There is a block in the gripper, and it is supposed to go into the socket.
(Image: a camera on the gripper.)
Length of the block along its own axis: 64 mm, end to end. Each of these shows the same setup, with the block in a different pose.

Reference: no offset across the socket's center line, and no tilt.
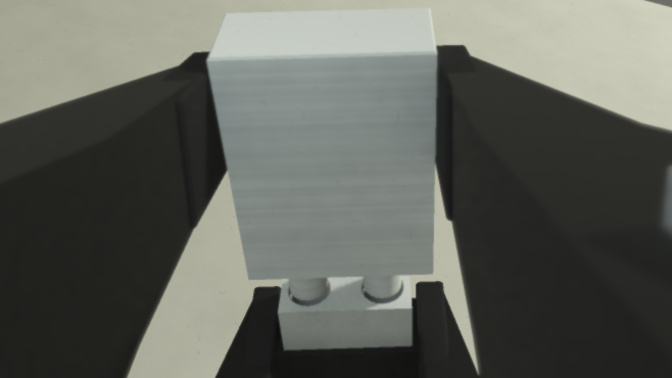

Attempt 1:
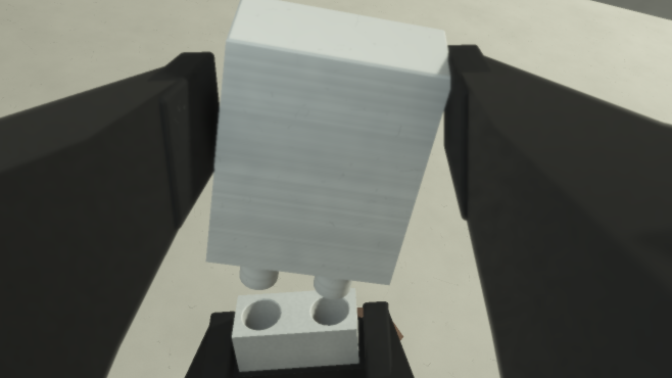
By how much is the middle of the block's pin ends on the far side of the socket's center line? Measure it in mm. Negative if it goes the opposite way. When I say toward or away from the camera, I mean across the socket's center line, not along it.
-5

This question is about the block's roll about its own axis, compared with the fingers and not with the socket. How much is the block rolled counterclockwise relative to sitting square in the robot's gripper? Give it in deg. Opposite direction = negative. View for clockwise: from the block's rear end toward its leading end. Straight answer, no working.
0

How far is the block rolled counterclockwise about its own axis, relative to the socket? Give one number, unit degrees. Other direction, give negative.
-3

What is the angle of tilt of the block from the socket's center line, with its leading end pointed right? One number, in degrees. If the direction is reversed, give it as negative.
-13
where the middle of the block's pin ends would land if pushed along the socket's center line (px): [301, 326]

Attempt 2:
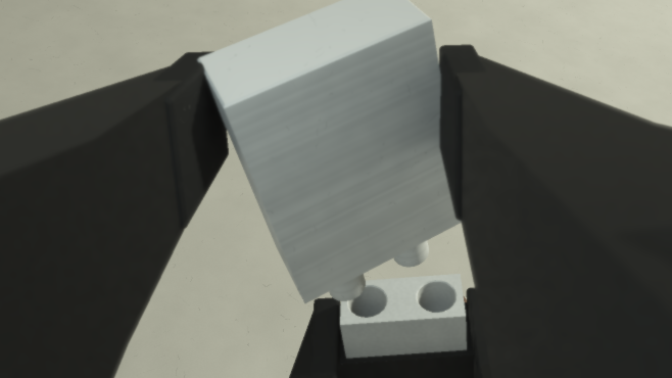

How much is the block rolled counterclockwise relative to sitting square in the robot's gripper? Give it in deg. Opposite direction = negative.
+26

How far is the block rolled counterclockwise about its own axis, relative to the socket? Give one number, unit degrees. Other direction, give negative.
+25

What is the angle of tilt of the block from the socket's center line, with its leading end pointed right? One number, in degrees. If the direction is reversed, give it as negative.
+6
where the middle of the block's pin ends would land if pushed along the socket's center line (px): [383, 300]

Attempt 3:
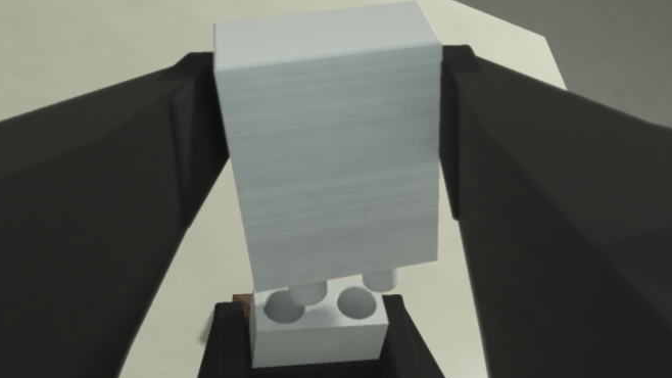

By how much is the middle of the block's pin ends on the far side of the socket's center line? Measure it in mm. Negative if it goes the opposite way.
+2

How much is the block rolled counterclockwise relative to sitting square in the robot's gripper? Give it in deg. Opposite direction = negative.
+11

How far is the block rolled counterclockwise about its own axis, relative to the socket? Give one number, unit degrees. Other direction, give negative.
0

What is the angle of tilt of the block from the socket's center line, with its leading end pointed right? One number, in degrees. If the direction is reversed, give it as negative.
+12
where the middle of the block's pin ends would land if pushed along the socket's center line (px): [342, 300]

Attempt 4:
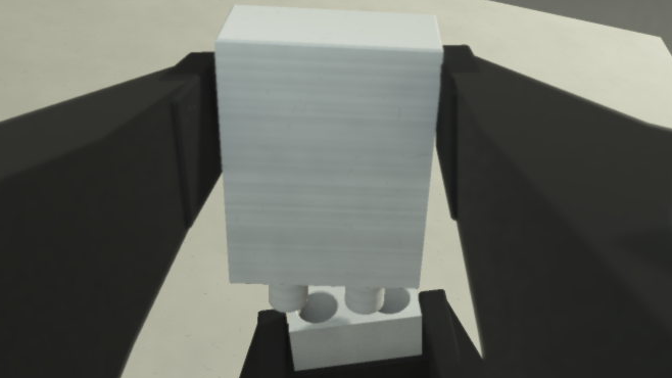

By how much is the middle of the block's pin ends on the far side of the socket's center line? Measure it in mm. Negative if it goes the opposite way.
-3

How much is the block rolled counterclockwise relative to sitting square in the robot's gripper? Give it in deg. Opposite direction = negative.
0

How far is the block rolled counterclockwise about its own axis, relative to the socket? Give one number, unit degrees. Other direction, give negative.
-6

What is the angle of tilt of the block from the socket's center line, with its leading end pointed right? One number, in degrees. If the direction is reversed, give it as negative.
-5
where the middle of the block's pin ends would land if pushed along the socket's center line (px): [327, 316]

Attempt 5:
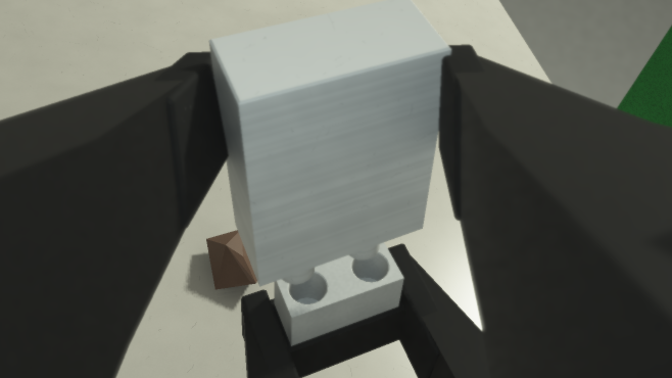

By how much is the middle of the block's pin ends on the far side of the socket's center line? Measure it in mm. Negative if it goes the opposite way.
-1

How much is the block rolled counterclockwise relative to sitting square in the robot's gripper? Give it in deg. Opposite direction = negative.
+24

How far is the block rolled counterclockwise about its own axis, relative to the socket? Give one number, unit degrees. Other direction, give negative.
0

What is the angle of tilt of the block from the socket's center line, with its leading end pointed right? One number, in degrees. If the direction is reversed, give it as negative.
+2
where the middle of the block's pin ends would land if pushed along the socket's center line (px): [328, 280]

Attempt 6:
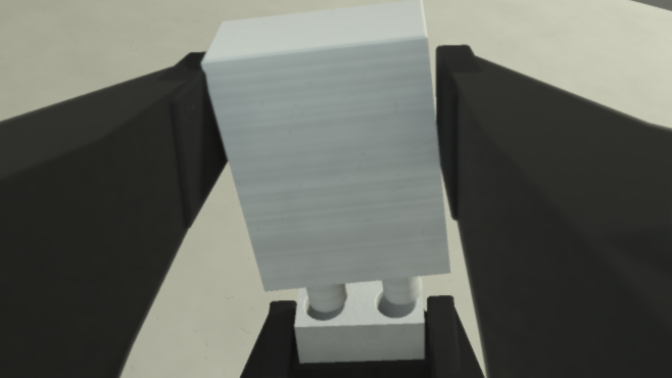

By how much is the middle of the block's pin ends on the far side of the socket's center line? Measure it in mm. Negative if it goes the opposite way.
-5

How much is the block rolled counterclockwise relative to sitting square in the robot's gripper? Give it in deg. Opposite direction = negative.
0

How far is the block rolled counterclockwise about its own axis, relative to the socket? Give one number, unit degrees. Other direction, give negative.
0

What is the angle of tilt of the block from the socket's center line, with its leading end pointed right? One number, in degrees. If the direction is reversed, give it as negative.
+5
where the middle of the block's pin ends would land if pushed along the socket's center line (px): [367, 318]

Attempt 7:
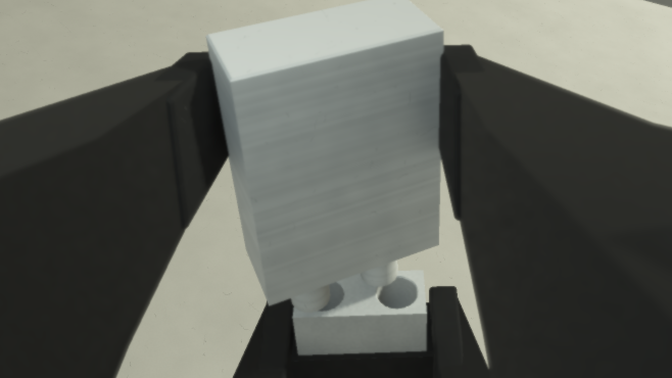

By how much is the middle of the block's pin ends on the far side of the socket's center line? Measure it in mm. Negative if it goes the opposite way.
+1

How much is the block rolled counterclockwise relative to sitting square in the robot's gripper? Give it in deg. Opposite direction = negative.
+24

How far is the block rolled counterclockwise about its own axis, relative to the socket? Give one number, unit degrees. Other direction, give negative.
+24

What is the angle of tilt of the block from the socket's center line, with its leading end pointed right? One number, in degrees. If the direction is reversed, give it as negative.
0
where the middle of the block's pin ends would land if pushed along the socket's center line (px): [346, 290]
